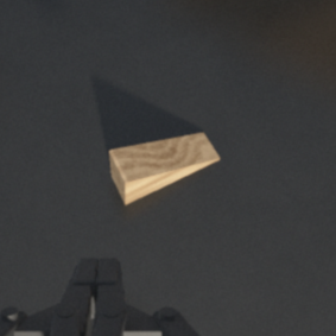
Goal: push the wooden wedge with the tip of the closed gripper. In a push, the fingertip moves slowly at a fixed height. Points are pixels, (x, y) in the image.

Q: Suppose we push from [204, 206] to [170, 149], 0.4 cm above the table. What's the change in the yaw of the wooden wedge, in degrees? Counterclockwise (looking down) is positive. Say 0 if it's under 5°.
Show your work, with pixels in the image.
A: In the image, it goes mostly up.
The center of mass is at [153, 166]. Projected to the push's height, it's at [152, 172].
The push's line passes right of the center of mass.
Pushing up, right of the center of mass, turns it counterclockwise.
Answer: 25
